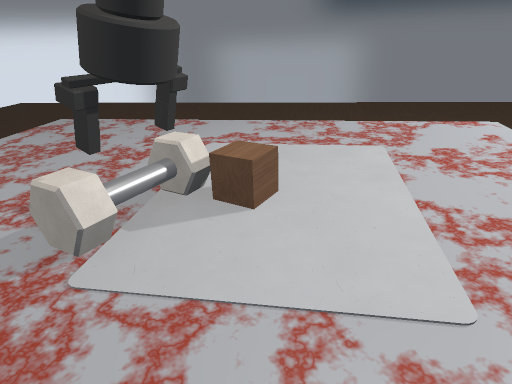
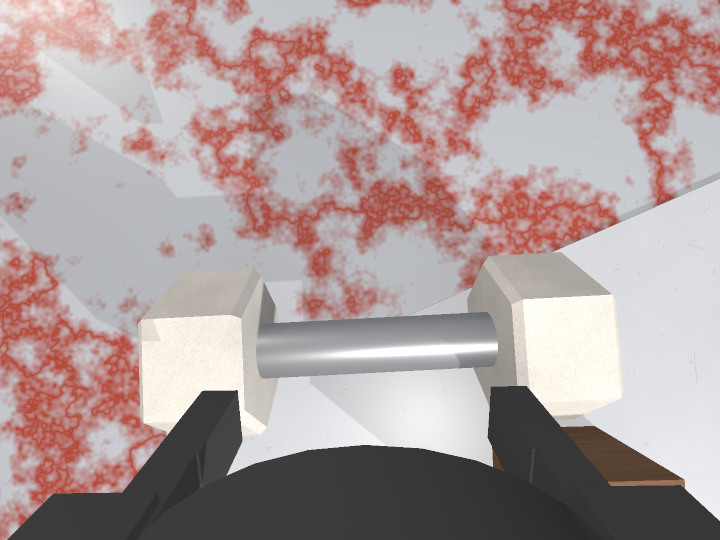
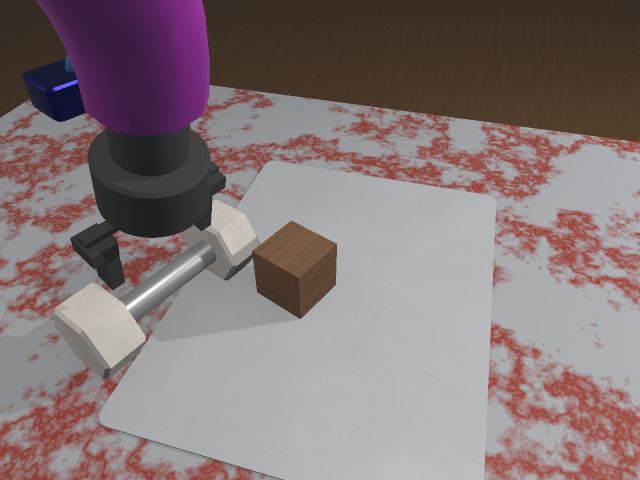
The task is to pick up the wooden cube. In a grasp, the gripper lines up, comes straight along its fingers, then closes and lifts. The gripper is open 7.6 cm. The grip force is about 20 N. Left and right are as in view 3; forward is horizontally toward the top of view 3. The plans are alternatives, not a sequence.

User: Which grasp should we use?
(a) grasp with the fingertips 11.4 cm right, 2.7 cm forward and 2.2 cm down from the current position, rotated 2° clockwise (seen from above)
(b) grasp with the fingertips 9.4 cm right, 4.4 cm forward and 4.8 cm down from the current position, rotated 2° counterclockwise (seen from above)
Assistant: (b)

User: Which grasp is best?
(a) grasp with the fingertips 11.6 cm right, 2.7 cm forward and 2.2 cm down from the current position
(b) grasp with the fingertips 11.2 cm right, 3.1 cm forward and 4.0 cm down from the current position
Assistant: (b)

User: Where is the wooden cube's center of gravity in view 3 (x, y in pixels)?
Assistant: (295, 268)
